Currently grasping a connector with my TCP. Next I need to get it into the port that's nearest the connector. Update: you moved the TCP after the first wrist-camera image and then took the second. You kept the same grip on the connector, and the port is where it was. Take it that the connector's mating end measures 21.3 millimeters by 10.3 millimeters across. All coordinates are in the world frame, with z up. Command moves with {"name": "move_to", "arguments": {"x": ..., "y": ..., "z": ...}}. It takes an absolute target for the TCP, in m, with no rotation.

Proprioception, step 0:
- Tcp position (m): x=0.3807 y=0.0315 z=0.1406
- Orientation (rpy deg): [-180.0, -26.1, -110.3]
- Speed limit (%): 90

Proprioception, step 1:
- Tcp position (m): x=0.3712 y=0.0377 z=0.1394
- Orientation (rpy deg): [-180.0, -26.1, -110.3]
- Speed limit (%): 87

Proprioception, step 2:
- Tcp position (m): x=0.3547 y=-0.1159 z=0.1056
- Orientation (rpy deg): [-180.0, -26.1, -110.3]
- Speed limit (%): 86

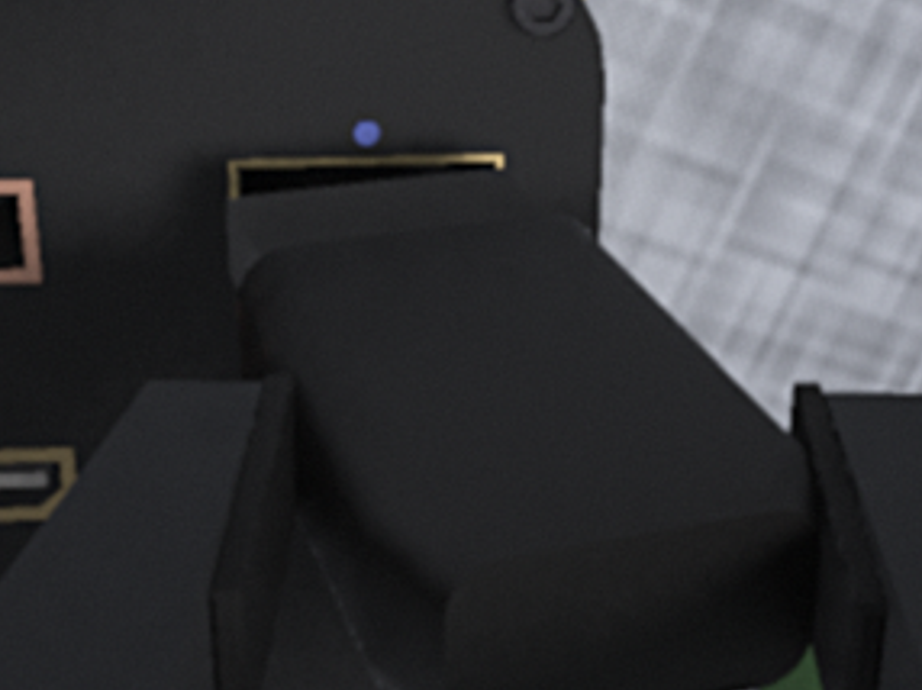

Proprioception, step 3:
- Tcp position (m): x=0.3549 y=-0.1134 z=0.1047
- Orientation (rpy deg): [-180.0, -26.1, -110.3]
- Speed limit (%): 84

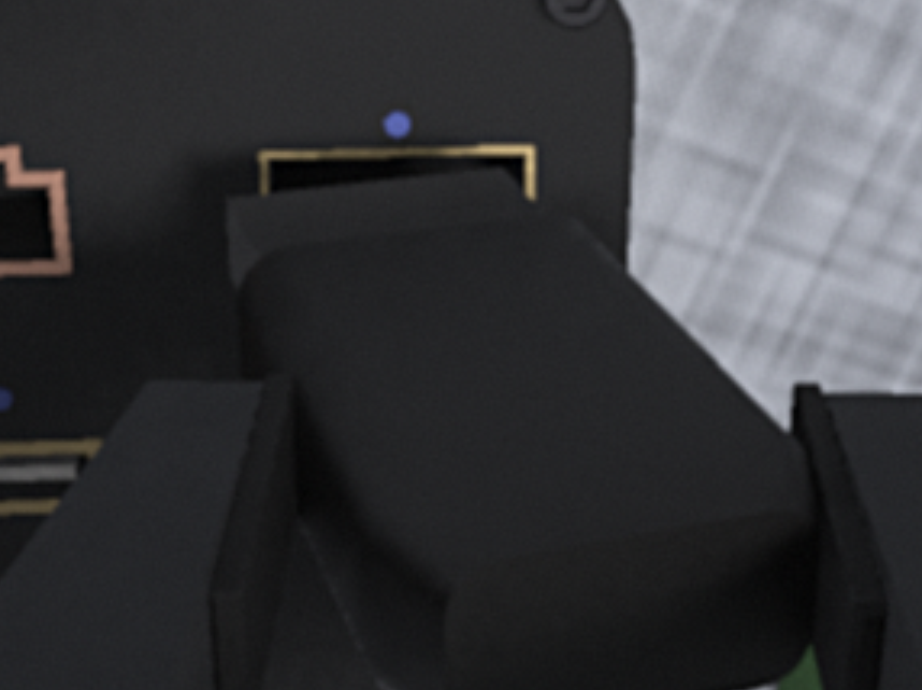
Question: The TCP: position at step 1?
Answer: x=0.3712 y=0.0377 z=0.1394

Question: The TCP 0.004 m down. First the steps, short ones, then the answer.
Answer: Now at x=0.3549 y=-0.1134 z=0.1047
Move by x=0.0000 y=0.0000 z=-0.0040
x: 0.3549 + 0.0000 = 0.3549
y: -0.1134 + 0.0000 = -0.1134
z: 0.1047 - 0.0040 = 0.1007
Answer: {"name": "move_to", "arguments": {"x": 0.3549, "y": -0.1134, "z": 0.1007}}
